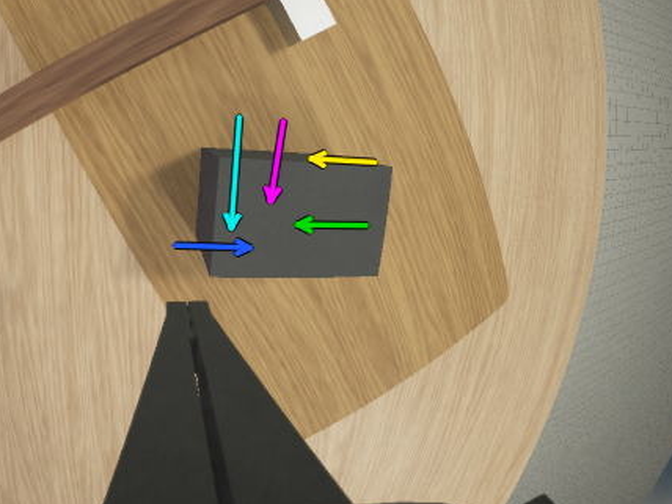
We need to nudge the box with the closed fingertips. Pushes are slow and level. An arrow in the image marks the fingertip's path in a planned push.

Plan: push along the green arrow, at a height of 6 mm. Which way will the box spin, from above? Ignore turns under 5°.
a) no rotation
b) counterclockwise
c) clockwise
c
